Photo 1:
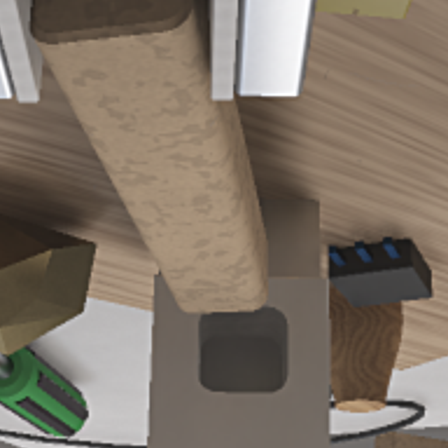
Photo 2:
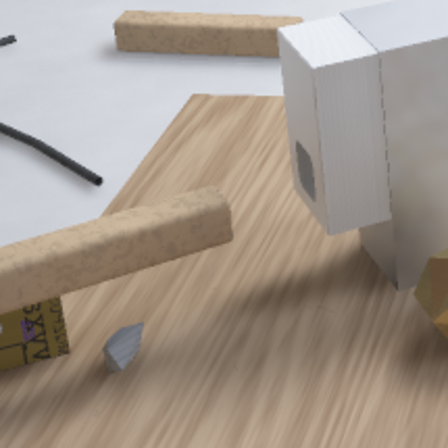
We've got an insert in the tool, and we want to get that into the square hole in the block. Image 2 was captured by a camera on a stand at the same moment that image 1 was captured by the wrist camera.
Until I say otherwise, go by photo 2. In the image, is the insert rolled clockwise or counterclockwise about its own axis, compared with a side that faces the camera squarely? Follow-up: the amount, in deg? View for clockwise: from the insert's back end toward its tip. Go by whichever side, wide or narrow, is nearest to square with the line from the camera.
Clockwise, 29.1 degrees
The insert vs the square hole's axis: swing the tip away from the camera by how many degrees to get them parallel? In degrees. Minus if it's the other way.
-7.1
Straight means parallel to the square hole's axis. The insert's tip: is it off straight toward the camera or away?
Away, by 7.1°.
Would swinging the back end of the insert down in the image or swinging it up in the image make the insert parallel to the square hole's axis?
Up
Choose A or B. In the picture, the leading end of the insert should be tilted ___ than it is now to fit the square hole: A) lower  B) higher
A
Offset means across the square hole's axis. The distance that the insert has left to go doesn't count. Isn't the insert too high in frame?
No
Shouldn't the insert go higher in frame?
Yes
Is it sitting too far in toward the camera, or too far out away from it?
Too far in toward the camera
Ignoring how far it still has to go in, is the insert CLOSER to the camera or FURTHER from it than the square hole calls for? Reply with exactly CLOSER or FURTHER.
CLOSER
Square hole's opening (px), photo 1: (242, 348)
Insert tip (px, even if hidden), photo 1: (222, 269)
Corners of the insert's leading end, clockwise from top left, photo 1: (181, 233), (262, 229), (264, 307), (181, 311)
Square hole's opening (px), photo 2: (305, 171)
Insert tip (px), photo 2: (222, 212)
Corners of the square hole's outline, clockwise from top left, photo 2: (294, 136), (312, 158), (317, 206), (299, 183)
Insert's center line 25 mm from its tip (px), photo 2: (153, 233)
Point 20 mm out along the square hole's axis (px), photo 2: (251, 185)
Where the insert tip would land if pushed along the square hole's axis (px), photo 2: (311, 189)
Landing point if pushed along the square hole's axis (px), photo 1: (221, 324)
